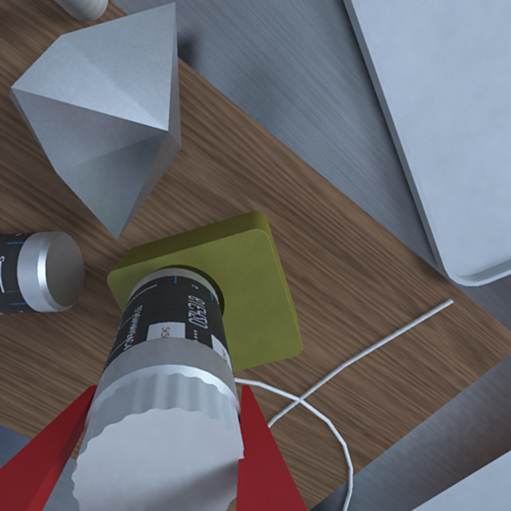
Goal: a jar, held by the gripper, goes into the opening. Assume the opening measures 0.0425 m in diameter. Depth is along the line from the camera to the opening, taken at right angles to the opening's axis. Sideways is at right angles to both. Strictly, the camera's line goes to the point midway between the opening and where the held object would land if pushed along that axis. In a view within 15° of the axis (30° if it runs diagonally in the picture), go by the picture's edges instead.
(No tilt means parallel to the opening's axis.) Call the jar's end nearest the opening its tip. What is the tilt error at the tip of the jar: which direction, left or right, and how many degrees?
Left, 8°
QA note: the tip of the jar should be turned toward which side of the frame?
Right
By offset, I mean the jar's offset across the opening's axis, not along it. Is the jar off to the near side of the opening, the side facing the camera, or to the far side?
near
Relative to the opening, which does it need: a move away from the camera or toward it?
away
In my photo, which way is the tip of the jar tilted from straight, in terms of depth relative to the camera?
Away from the camera
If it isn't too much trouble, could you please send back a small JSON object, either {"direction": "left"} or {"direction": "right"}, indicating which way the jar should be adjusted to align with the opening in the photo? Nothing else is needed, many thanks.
{"direction": "right"}
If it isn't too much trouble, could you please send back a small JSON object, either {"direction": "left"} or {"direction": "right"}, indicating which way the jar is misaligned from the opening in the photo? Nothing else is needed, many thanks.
{"direction": "left"}
